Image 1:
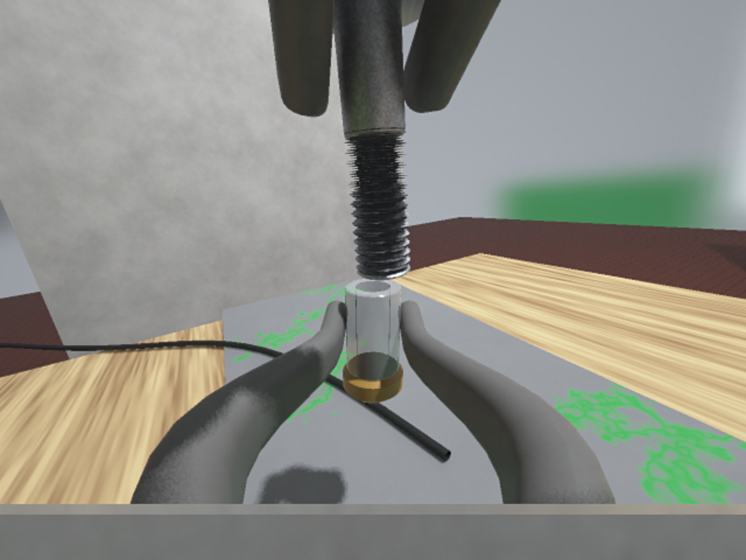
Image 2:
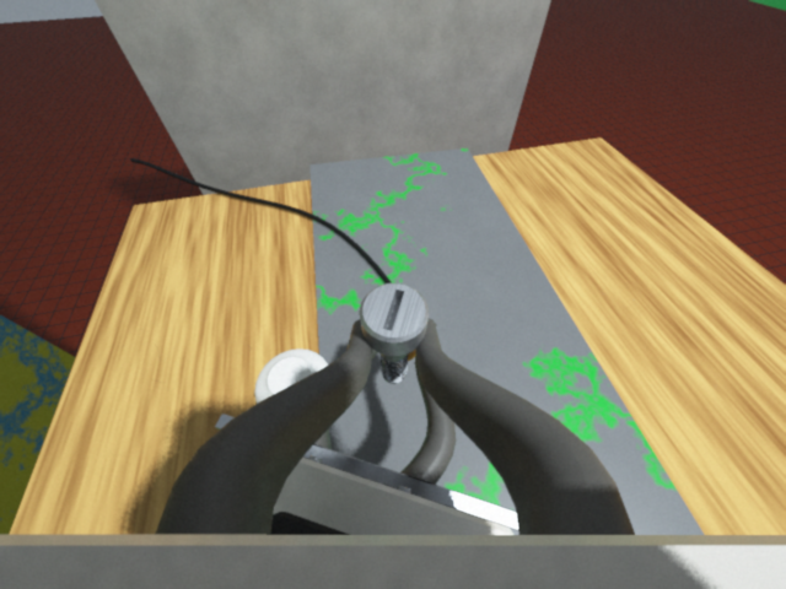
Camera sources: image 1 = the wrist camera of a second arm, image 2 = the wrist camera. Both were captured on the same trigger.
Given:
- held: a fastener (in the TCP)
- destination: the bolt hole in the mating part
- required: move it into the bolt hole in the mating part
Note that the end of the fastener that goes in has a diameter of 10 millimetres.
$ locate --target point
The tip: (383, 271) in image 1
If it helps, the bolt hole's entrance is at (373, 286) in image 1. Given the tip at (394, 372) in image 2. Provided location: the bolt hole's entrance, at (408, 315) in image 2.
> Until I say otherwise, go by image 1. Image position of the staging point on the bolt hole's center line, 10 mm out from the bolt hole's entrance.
(373, 254)

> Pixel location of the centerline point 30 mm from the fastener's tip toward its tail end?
(371, 81)

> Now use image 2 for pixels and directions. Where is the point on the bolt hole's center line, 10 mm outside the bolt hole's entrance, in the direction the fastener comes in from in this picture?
(410, 304)

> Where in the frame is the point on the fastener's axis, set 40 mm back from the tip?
(394, 324)

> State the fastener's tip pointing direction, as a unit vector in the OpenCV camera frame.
[0.00, 0.55, 0.83]

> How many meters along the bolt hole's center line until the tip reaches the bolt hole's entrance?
0.0153 m

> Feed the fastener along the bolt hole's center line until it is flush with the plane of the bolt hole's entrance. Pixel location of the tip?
(391, 385)

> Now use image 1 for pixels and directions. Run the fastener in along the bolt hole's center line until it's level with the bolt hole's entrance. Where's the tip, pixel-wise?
(382, 345)

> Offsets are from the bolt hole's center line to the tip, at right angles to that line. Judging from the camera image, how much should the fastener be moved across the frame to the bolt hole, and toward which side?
2.4 mm toward the left

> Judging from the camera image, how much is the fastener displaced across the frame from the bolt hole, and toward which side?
2.4 mm toward the right

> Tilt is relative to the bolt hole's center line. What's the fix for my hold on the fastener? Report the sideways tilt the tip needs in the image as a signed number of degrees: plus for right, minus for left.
-4°

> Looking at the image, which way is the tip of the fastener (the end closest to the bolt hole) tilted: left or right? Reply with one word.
right

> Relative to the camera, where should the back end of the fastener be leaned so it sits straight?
Away from the camera

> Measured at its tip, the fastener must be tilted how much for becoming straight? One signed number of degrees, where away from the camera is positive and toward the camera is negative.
-3°

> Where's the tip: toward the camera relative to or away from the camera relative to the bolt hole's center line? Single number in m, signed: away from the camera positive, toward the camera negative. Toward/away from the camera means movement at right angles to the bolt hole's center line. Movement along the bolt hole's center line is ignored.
-0.0372

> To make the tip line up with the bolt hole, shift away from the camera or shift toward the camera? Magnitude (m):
Away, 0.0372 m
